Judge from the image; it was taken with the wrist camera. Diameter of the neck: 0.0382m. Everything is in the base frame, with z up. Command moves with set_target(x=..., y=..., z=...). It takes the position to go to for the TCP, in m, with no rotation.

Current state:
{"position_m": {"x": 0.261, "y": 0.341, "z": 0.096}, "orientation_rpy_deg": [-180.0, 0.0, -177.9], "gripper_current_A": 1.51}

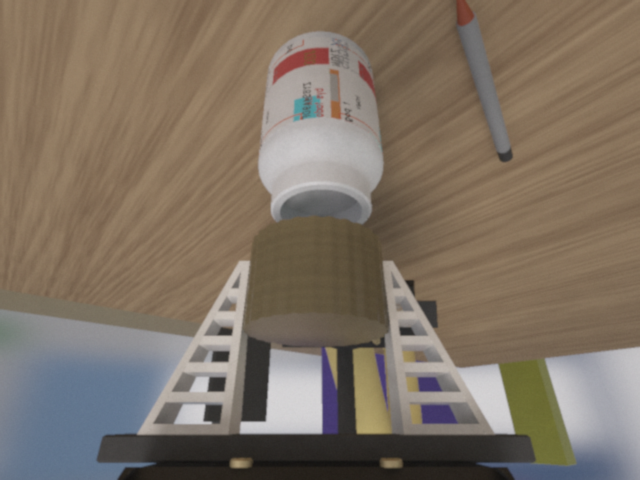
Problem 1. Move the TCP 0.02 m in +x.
set_target(x=0.281, y=0.341, z=0.096)

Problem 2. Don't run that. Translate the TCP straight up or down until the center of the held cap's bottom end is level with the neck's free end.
set_target(x=0.261, y=0.341, z=0.080)
